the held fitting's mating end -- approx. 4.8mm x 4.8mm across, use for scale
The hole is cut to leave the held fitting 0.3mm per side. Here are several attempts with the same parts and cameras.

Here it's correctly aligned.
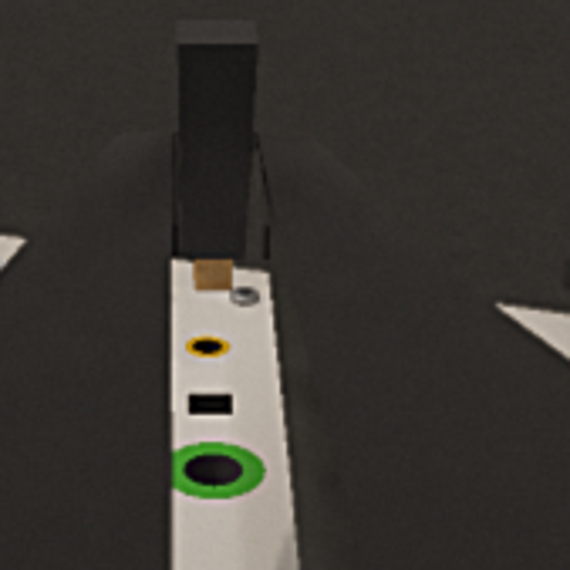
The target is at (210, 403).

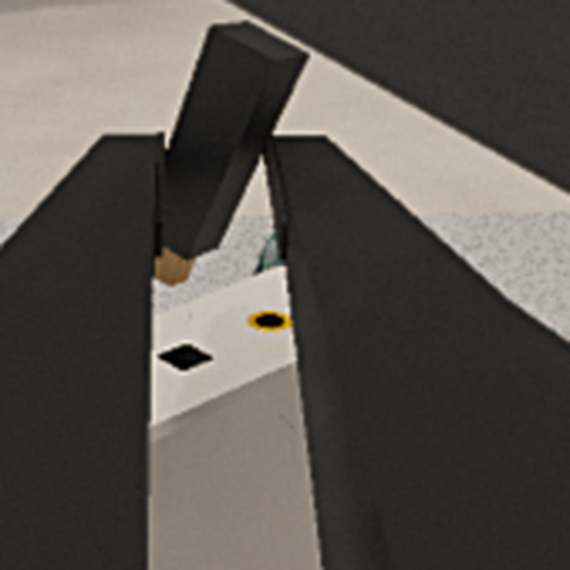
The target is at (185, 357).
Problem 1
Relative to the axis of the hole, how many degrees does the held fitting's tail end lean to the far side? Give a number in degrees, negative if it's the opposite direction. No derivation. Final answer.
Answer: 0
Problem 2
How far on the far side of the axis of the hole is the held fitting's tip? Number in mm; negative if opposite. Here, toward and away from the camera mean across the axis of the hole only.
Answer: -4.1

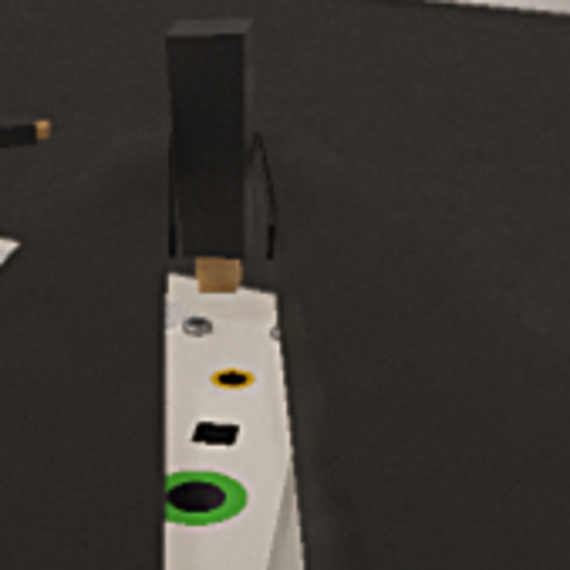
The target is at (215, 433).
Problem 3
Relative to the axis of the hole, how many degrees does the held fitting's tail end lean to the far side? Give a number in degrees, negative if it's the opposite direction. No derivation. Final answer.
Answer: 4
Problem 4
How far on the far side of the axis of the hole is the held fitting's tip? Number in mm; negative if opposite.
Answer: -2.9

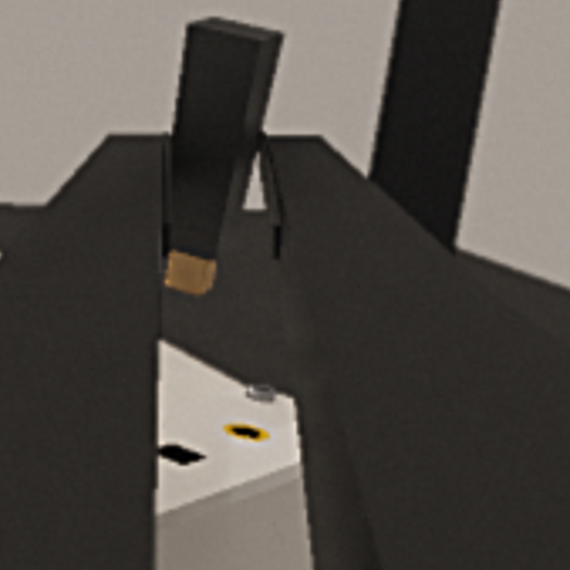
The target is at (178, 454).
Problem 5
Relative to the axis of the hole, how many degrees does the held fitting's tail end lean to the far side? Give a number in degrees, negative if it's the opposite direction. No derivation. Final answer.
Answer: -5
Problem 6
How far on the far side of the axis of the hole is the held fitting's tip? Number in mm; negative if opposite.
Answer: 2.2

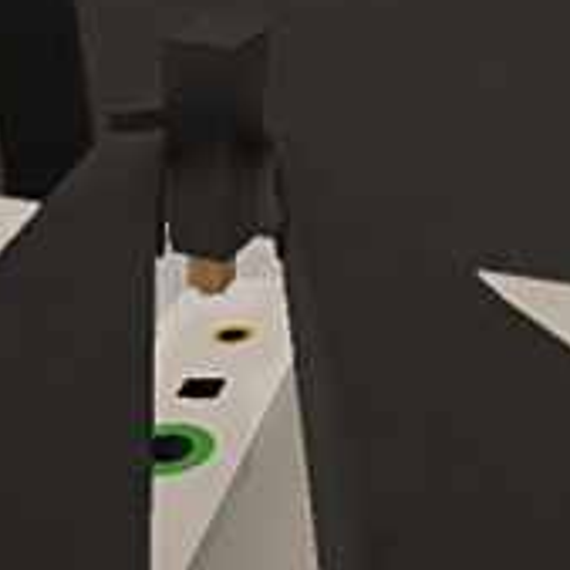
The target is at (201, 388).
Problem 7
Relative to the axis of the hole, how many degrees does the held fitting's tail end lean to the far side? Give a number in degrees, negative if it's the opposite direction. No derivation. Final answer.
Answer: -2
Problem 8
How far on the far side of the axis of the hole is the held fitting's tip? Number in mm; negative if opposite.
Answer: -5.3

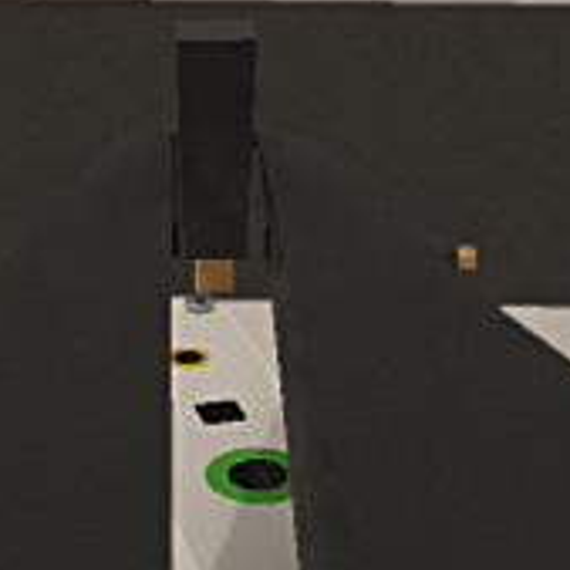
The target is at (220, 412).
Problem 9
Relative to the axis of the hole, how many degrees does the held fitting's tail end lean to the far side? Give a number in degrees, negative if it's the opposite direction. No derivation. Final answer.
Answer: 1
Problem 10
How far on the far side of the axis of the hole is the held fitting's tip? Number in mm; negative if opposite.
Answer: 2.5

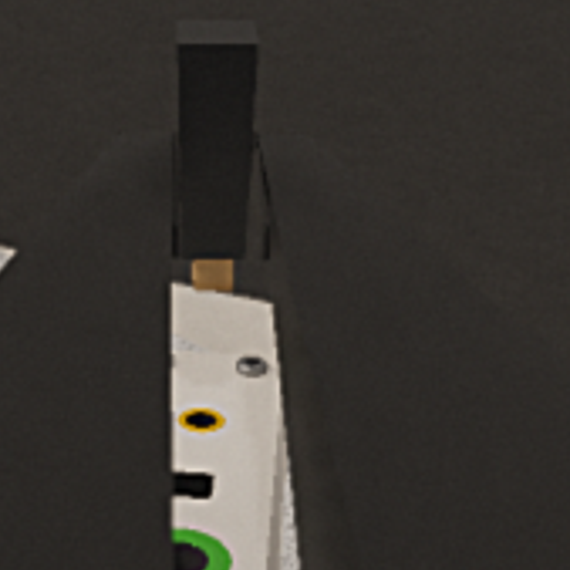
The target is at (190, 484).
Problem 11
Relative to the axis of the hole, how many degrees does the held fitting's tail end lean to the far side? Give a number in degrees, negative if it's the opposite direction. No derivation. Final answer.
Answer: 0
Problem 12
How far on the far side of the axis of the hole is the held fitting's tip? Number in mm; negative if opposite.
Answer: 10.8

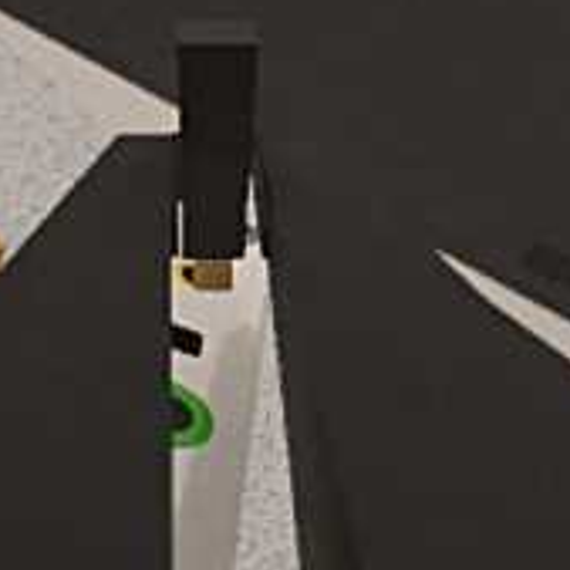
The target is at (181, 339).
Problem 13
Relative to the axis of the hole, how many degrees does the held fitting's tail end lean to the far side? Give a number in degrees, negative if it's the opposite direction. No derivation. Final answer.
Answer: 5
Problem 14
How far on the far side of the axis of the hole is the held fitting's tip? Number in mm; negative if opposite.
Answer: -4.2
